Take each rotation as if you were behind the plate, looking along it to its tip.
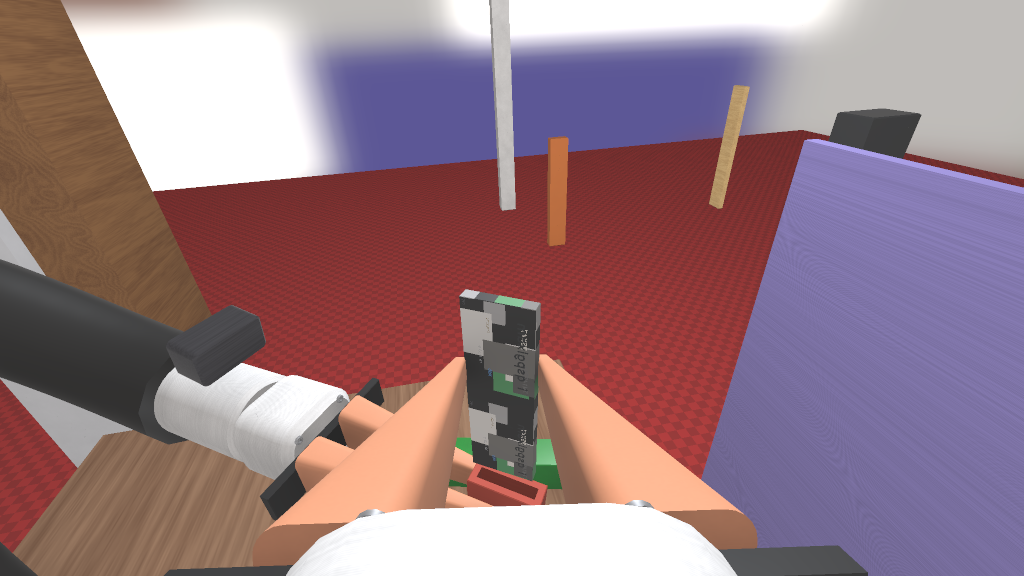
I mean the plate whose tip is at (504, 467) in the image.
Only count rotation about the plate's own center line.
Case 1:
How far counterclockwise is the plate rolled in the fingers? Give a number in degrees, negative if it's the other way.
-23
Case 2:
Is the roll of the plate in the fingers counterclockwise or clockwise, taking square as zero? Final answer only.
clockwise
